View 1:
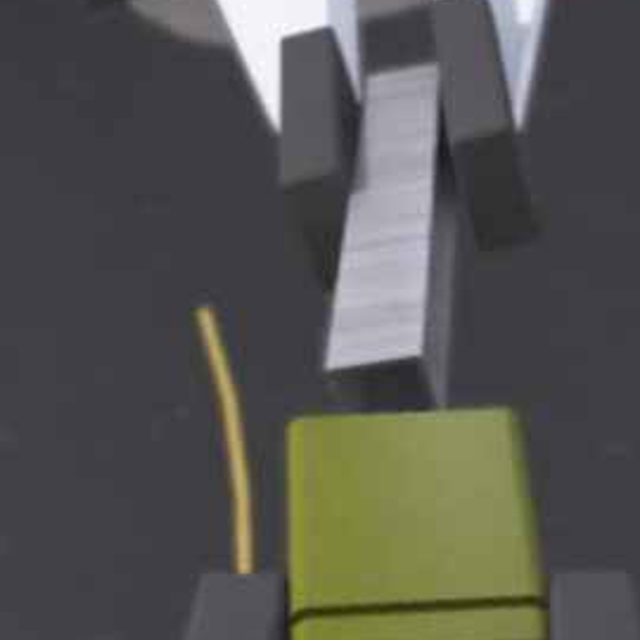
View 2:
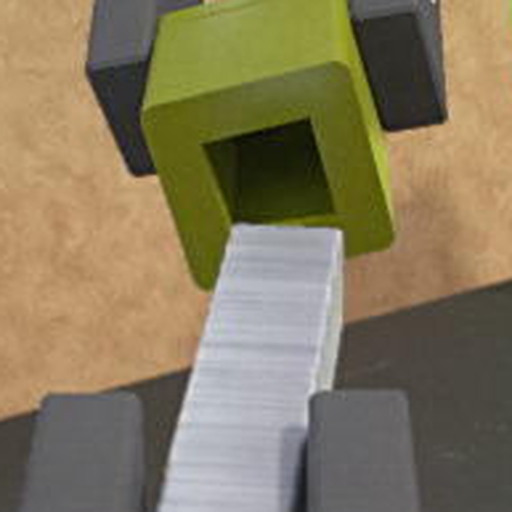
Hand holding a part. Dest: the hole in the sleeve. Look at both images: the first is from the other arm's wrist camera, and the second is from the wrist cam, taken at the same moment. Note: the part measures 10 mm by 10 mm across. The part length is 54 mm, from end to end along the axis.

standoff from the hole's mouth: 15.0 mm
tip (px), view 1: [384, 398]
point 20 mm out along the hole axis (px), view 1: [392, 344]
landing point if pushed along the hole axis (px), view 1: [393, 511]
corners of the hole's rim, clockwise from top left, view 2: [200, 143], [309, 116], [337, 214], [231, 240]

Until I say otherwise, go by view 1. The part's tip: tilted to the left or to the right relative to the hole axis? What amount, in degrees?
7° left

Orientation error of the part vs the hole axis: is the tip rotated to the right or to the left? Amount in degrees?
7° left

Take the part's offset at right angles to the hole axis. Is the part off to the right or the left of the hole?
It's off to the left.

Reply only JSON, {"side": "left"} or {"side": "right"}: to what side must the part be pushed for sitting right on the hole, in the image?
{"side": "right"}

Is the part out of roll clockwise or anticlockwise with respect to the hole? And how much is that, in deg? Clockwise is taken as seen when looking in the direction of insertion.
15° clockwise
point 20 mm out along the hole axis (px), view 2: [267, 278]

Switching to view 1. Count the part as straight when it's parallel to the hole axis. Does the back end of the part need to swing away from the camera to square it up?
No

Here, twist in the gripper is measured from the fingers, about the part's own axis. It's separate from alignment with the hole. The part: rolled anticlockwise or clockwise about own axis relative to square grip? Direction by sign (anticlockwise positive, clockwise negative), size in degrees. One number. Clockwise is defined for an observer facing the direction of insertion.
0

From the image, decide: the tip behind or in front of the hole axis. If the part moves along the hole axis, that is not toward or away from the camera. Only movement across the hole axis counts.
behind
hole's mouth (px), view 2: [269, 179]
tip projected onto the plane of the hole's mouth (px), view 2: [287, 201]
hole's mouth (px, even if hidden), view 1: [404, 490]
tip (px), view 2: [287, 275]
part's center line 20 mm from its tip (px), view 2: [259, 405]
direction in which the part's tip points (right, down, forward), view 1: [-0.03, 0.67, -0.74]

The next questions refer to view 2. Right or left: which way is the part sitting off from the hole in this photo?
right

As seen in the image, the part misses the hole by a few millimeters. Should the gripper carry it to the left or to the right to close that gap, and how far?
To the left, 1.7 mm
